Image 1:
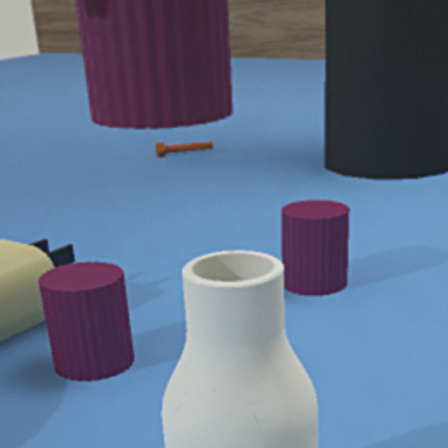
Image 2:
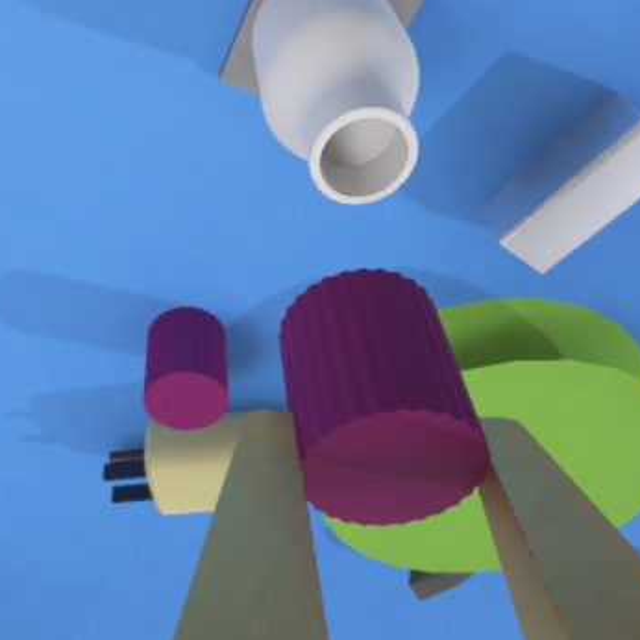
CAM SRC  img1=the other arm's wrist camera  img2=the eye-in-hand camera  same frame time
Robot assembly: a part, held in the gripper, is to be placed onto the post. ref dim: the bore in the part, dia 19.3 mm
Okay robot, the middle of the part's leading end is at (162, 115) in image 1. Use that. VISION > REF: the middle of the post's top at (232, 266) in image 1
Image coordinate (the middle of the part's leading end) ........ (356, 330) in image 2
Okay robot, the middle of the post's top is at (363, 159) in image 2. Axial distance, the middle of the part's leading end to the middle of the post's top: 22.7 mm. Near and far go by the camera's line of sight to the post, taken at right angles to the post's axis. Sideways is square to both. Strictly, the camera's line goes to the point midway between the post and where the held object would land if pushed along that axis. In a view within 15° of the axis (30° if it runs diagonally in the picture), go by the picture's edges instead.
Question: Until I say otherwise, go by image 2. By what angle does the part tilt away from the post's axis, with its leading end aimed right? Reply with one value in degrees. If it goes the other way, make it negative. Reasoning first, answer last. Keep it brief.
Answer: Leading end at (356, 330)
20 mm back along its center line: (380, 425)
If it were straight, that would be at (380, 425)
The difference has a component of 0.0 px right
At about 7.51 px/mm, that's 0.0 / 7.51 = 0.0 mm
Its tail end leans asin(0.0 / 20) = 0° that way
So: 0

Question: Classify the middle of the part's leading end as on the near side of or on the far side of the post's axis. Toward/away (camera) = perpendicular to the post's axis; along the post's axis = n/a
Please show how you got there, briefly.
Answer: Image 2: leading end at (356, 330), post at (363, 159)
Image 1: leading end at (162, 115), post at (232, 266)
Let g be the gap along the axis, d the offset away from image 2's camera, and s the offset to the right in image 2
s ≈ -8.6 mm
In image 2 it looks 24.3 mm out along the axis: 0.51 g + 0.86 d + 0.06 s = 24.3
In image 1 it looks 26.1 mm out along the axis: 0.94 g + 0.13 d - 0.31 s = 26.1
Solving: g = 22.8 mm, d = 15.3 mm
So: Far side
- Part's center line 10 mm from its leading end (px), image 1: (157, 52)
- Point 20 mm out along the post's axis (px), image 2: (387, 226)
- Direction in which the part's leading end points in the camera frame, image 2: [0.03, -0.68, 0.73]
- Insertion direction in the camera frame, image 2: [0.03, -0.68, 0.73]
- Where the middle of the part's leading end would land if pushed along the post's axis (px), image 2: (335, 247)
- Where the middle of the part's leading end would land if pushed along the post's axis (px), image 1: (174, 243)
